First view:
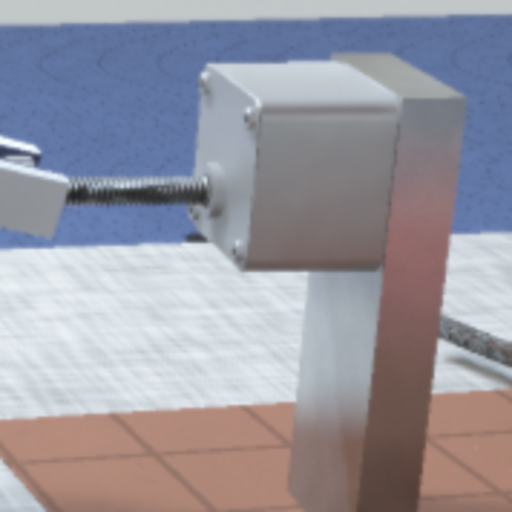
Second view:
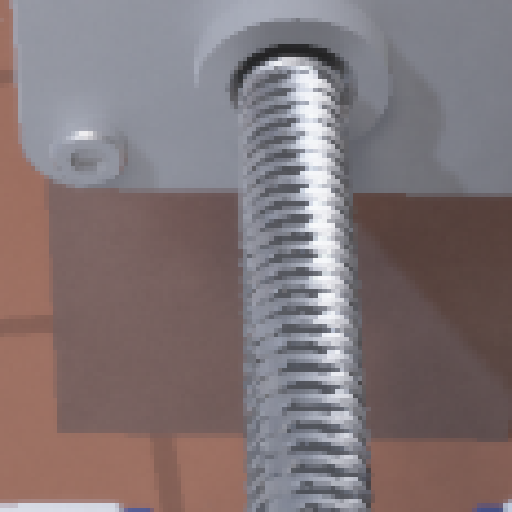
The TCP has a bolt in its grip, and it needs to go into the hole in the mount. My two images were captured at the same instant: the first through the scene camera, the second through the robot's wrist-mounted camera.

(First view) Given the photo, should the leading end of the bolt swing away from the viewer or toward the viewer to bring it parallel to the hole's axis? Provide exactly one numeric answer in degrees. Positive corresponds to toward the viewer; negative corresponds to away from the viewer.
0.1
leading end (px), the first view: (205, 190)
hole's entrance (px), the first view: (205, 191)
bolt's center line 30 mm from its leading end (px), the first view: (92, 191)
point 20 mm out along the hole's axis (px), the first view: (130, 191)
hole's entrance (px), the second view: (292, 89)
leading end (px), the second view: (292, 90)
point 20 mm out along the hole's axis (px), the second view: (301, 297)
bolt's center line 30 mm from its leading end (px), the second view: (305, 419)
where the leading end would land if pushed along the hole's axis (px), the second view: (292, 89)
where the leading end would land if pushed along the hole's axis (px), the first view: (205, 190)
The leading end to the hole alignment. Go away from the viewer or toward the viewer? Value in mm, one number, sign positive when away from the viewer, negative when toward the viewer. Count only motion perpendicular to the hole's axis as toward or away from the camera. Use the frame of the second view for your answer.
0
